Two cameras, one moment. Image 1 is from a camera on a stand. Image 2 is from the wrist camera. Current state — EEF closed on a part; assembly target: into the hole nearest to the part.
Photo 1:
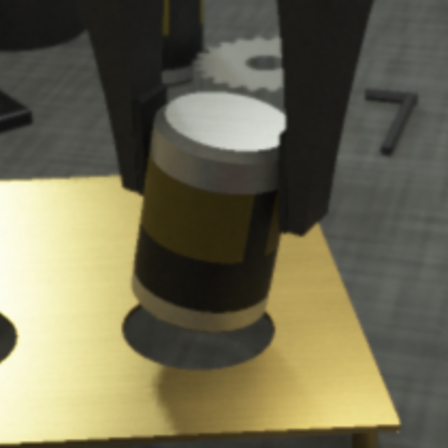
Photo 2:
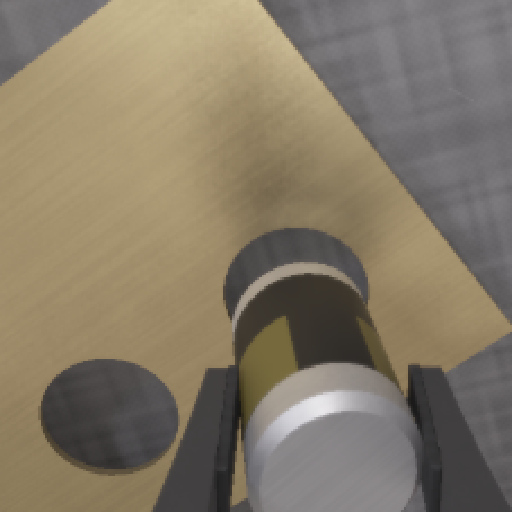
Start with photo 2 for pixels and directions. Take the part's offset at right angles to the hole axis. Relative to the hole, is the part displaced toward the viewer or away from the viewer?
Away from the viewer
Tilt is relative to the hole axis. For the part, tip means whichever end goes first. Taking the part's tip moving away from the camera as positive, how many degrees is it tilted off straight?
2°
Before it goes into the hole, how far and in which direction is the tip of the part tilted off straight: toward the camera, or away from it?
2° away from the camera
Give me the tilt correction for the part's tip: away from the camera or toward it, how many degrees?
Toward the camera, 2°
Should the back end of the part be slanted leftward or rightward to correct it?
It should be slanted leftward.
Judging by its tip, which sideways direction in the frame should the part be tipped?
Right
